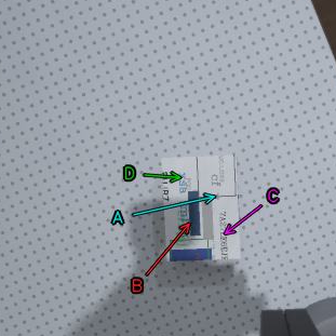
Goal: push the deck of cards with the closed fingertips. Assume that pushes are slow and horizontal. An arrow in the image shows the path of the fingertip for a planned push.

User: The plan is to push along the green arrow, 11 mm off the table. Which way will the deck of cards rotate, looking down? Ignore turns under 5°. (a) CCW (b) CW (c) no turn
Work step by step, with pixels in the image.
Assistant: The push goes from (144, 174) to (180, 177).
In the image, it goes mostly right.
The center of mass is at (202, 207).
The push's line passes above the center of mass.
Pushing right, above the center of mass, turns it clockwise.
Answer: b
